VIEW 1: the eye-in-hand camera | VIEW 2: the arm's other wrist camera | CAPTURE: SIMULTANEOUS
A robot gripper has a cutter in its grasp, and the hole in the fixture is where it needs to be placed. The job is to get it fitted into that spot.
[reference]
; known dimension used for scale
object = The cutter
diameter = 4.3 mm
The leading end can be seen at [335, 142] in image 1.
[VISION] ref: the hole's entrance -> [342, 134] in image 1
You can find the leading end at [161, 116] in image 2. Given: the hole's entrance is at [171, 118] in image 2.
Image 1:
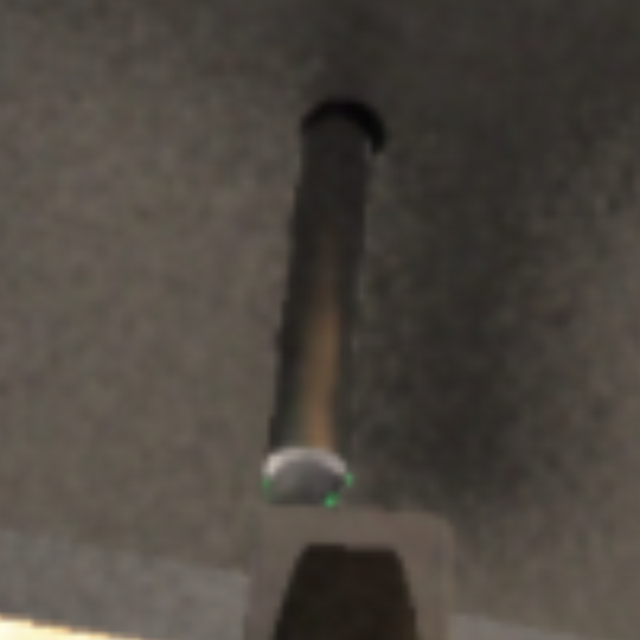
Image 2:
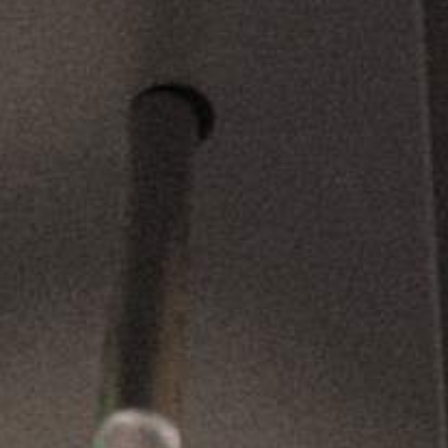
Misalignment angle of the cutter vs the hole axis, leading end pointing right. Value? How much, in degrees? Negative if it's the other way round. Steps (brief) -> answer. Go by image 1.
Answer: Leading end at [335, 142]
20 mm back along its center line: [315, 373]
If it were straight, that would be at [317, 372]
The difference has a component of 2.7 px left
At about 18.75 px/mm, that's 2.7 / 18.75 = 0.1 mm
Its rear end leans asin(0.1 / 20) = 0° that way
So: 0
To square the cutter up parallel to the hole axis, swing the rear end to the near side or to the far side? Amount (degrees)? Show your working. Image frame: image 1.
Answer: Leading end at [335, 142]
20 mm back along its center line: [315, 373]
If it were straight, that would be at [317, 372]
The difference has a component of 2.0 px to the far side
At about 13.54 px/mm, that's 2.0 / 13.54 = 0.1 mm
Its rear end leans asin(0.1 / 20) = 0° that way
So: 0°
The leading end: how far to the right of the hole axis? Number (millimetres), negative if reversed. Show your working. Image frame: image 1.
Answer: Leading end at [335, 142], hole at [342, 134]
Gap along the axis ≈ 0.2 mm
Pushed straight in, it lands at [336, 140]
Its miss has a component of 6.2 px left
Scale that way ≈ 16.36 px/mm
Offset = 6.2 / 16.36 = 0.4 mm
So: -0.4
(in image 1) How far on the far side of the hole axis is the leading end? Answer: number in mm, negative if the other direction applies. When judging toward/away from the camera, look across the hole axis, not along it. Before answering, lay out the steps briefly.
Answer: Image 1: leading end at [335, 142], hole at [342, 134]
Image 2: leading end at [161, 116], hole at [171, 118]
Let g be the gap along the axis, d the offset away from image 1's camera, and s the offset to the right in image 1
s ≈ -0.4 mm
In image 1 it looks 0.5 mm out along the axis: 0.61 g + 0.79 d = 0.5
In image 2 it looks -0.6 mm across the axis (right is positive): -0.95 d + 0.32 s = -0.6
Solving: g = 0.2 mm, d = 0.5 mm
So: 0.5
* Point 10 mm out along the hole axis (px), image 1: [334, 241]
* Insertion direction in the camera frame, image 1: [0.04, -0.59, 0.80]
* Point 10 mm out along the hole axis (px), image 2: [165, 224]
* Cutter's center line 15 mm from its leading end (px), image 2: [149, 280]
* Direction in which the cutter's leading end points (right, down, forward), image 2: [0.05, -0.58, 0.81]
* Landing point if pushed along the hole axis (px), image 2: [161, 115]
